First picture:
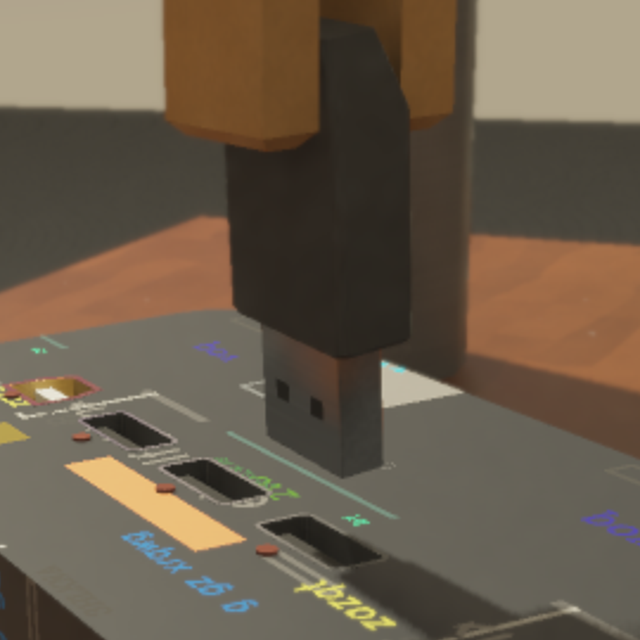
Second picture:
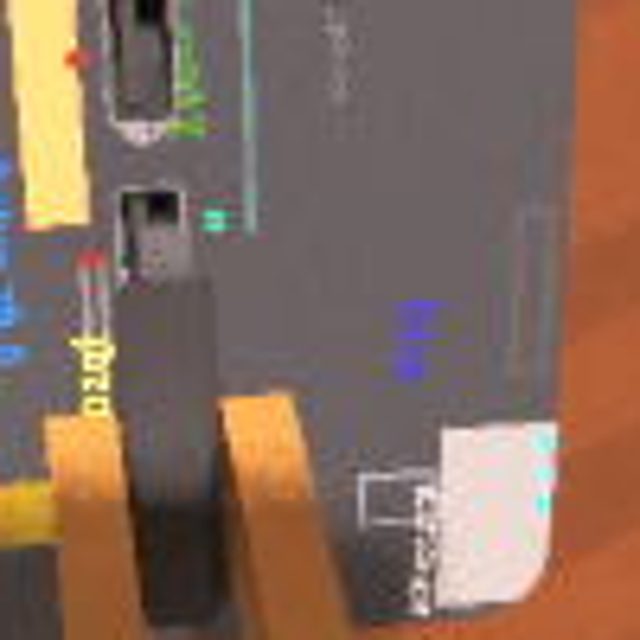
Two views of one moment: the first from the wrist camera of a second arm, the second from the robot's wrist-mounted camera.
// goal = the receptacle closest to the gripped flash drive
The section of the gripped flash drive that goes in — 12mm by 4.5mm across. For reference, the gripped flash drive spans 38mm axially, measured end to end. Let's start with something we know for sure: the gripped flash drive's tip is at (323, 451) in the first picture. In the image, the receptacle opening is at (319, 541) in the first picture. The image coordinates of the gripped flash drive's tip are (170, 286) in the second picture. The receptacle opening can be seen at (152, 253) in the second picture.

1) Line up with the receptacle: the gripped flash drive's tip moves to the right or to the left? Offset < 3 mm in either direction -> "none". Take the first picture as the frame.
none

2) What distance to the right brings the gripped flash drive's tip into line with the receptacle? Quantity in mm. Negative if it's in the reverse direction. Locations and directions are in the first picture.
-0.3

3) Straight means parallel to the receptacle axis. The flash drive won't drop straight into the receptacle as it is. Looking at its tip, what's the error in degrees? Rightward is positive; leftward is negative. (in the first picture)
+2°

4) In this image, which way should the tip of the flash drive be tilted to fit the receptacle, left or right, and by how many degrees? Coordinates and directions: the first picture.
Left, 2 degrees

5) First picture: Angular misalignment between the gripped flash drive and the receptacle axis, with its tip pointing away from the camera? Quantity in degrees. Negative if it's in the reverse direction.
+6
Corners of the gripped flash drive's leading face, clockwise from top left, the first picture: (265, 437), (306, 424), (385, 467), (341, 480)
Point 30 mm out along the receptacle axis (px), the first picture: (321, 211)
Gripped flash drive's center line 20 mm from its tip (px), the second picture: (173, 422)
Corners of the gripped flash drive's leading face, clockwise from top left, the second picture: (139, 228), (192, 224), (201, 342), (149, 345)
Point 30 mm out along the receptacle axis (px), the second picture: (185, 432)
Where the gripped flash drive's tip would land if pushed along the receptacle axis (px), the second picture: (162, 243)
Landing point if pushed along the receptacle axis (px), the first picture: (323, 536)
